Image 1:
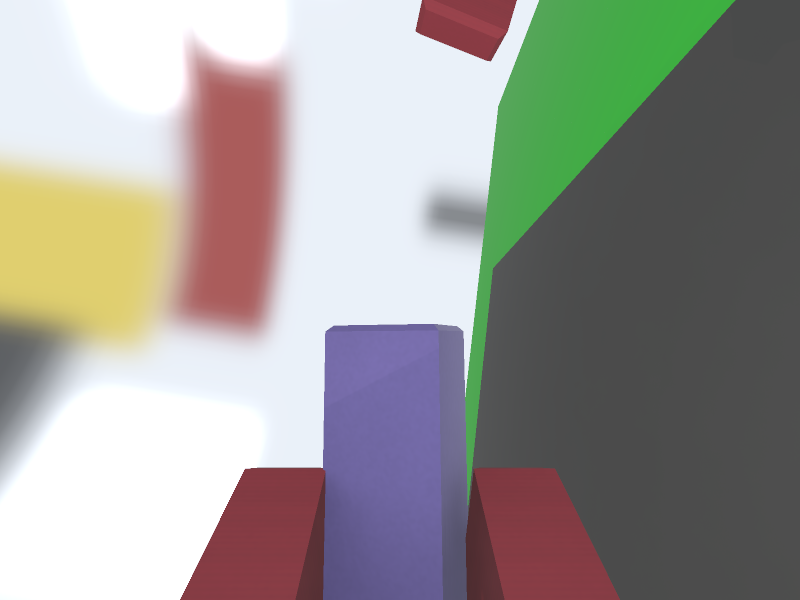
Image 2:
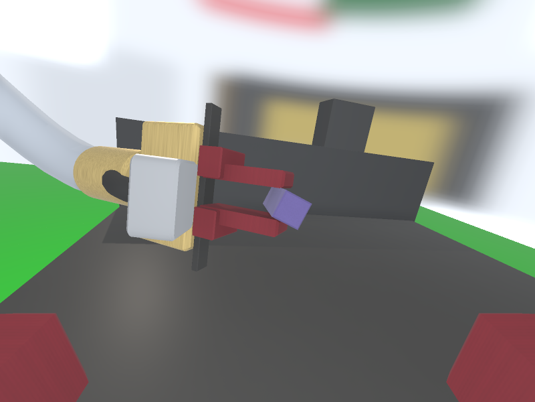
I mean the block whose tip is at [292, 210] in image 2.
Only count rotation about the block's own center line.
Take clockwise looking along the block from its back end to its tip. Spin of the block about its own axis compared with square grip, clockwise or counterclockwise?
counterclockwise
